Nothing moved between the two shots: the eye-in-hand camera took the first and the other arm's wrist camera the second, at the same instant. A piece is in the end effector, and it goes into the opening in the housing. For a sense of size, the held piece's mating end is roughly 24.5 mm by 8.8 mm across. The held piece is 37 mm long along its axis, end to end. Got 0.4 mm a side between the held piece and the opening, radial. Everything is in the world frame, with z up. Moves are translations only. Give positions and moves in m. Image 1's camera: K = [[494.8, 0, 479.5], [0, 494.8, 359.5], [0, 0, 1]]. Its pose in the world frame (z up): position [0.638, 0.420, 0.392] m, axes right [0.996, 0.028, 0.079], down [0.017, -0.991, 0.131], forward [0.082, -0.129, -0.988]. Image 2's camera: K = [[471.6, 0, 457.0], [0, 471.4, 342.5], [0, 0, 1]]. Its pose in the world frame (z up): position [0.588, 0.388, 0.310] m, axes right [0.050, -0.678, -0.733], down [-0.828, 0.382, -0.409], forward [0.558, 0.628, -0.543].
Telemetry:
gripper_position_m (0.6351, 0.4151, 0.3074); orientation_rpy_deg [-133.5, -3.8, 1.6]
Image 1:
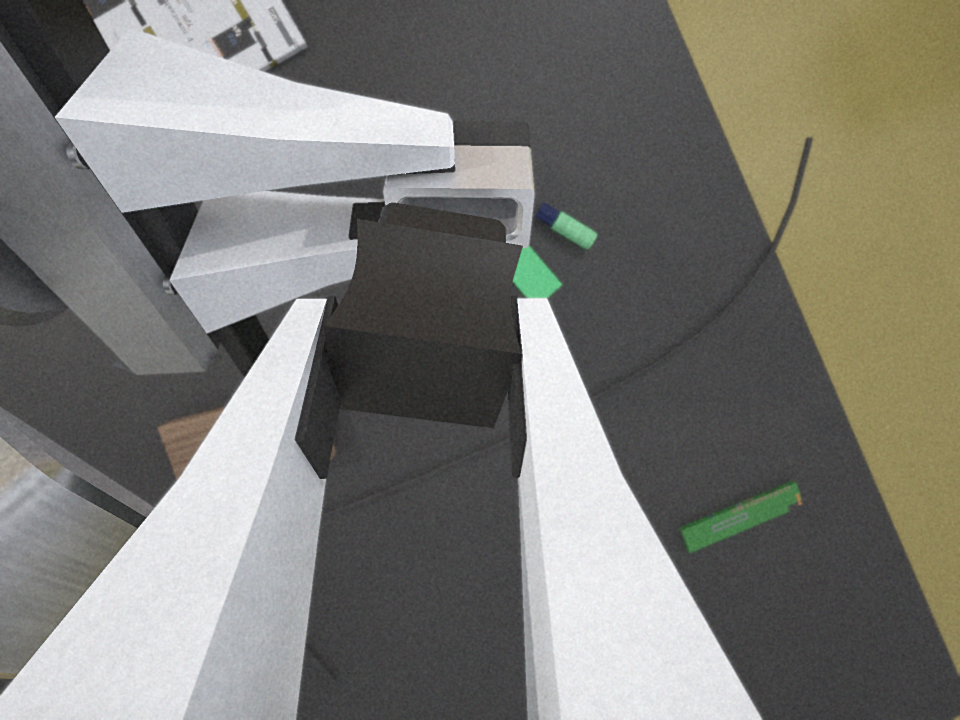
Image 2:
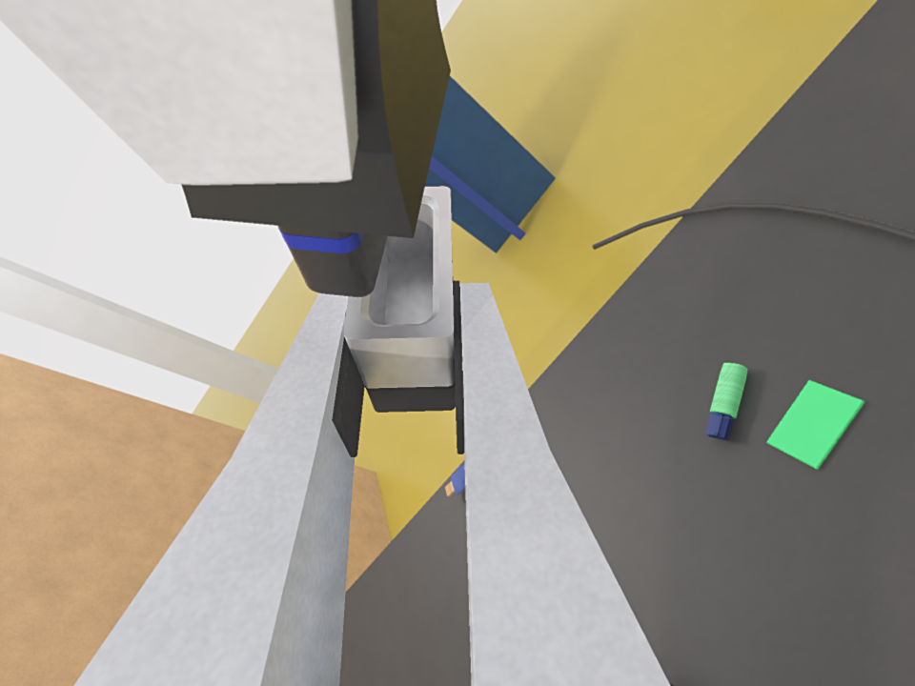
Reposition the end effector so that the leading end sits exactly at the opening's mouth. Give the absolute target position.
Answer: (0.6386, 0.4182, 0.2981)
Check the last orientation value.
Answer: [-133.5, -3.8, 1.6]
